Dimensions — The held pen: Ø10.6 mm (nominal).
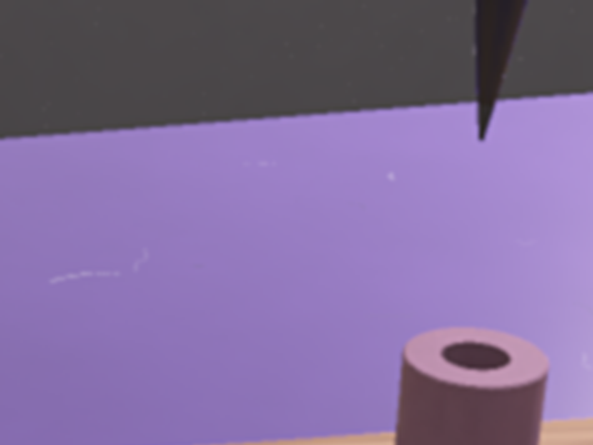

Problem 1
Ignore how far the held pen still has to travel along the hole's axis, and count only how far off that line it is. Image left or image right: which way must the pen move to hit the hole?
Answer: Image right

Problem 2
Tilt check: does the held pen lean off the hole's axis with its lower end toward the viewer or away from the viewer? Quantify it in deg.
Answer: 1° away

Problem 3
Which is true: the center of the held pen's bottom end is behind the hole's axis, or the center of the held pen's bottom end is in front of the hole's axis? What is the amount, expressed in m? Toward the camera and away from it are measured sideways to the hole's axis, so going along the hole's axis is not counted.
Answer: 0.0010 m behind

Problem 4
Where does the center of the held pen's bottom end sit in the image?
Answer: (481, 140)

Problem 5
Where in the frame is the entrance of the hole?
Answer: (475, 356)

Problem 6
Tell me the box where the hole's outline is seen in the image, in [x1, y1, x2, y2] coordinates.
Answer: [440, 341, 511, 370]

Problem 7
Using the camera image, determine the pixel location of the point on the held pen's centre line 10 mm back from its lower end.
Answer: (489, 79)

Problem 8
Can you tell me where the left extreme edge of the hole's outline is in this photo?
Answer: (440, 352)

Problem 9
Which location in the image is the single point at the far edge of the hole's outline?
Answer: (477, 342)

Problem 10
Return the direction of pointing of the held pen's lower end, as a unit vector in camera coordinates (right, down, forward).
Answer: [-0.09, 0.85, 0.52]

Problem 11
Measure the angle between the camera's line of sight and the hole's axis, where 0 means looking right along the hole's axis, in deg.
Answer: 67

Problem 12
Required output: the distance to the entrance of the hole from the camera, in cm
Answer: 36.7 cm

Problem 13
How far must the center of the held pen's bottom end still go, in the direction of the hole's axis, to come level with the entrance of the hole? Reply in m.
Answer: 0.0373 m

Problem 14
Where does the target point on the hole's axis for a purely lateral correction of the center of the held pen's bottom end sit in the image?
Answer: (498, 143)

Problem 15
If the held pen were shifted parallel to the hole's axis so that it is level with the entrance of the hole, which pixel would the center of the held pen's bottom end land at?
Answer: (459, 352)

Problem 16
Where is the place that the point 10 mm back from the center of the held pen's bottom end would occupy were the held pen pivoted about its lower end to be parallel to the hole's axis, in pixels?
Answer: (487, 79)
